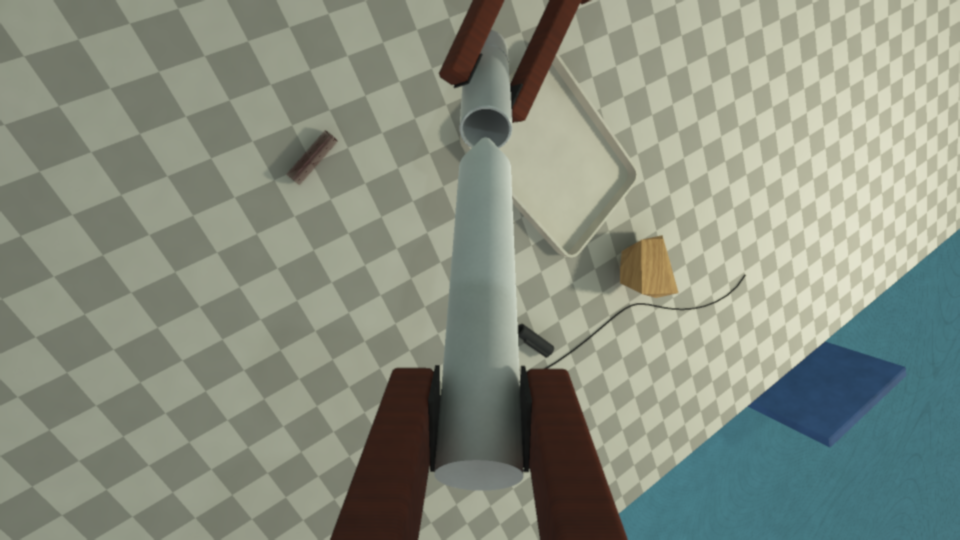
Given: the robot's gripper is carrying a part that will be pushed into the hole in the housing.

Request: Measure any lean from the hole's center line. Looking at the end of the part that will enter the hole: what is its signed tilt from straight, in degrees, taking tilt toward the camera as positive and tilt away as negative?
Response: -2°

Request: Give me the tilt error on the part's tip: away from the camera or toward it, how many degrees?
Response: Away from the camera, 2°

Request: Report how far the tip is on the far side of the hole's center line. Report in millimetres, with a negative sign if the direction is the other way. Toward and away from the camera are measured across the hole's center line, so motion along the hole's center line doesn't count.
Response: -13.5

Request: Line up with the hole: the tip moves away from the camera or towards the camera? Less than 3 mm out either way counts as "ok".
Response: Away
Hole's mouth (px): [485, 130]
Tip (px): [485, 142]
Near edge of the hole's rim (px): [486, 108]
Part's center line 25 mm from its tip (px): [484, 187]
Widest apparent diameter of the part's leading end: 12 px
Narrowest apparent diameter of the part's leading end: 10 px
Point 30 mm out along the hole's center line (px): [485, 176]
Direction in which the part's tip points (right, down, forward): [0.02, -0.75, 0.67]
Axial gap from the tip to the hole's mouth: 28.2 mm
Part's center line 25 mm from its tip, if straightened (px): [485, 188]
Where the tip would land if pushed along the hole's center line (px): [485, 100]
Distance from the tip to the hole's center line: 13.5 mm
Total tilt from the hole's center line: 2°
